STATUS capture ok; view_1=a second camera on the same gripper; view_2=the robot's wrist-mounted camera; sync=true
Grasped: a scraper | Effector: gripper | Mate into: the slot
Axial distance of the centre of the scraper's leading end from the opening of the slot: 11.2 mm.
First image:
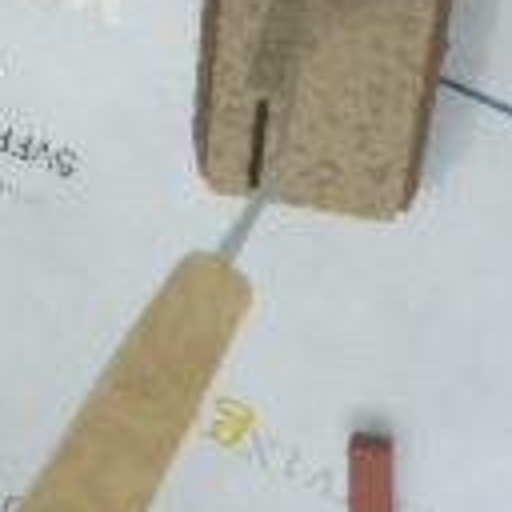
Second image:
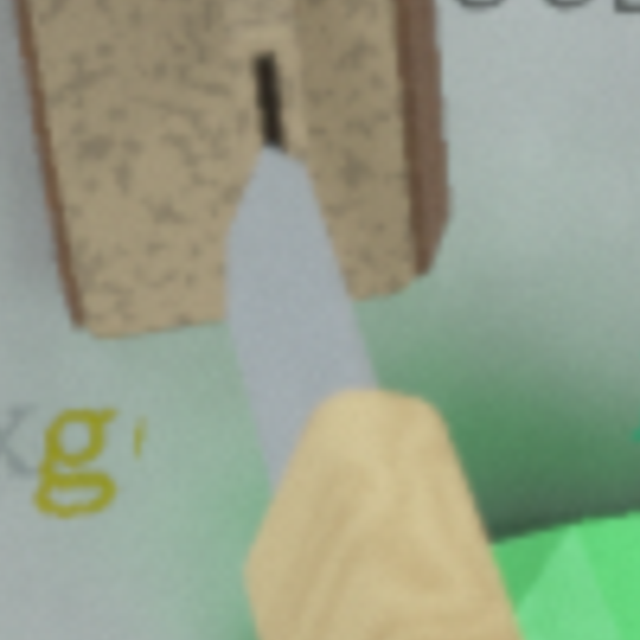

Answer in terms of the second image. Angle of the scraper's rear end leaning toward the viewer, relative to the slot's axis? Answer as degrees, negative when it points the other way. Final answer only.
-8
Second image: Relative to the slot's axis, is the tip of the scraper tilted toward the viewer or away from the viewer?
toward
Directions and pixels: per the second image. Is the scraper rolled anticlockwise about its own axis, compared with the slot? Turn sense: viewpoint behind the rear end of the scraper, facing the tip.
no
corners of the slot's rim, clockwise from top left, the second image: (251, 56), (275, 52), (293, 213), (270, 217)
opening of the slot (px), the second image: (272, 136)
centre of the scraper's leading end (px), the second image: (249, 189)
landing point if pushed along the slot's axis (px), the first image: (273, 147)
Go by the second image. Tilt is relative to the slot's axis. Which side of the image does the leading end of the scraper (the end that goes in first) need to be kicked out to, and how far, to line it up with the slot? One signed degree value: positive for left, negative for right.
-6°
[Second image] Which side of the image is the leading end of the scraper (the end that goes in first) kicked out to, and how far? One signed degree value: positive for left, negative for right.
6°
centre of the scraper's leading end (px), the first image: (263, 186)
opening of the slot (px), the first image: (257, 145)
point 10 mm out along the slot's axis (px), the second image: (277, 179)
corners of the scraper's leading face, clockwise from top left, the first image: (277, 163), (281, 166), (249, 208), (245, 206)
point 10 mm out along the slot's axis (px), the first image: (248, 179)
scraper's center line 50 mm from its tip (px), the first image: (167, 354)
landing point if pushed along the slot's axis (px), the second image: (245, 140)
